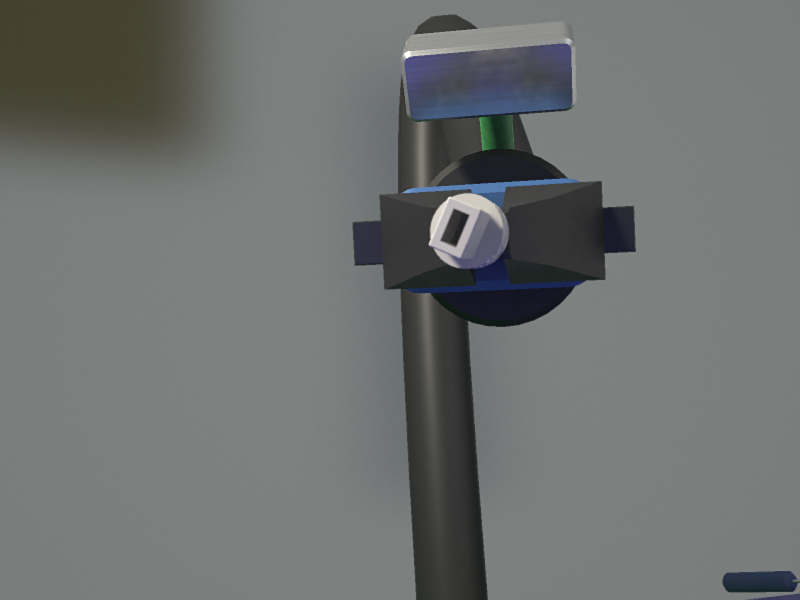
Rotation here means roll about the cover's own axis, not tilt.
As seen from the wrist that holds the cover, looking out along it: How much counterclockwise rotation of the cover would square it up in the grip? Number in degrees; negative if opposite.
-26
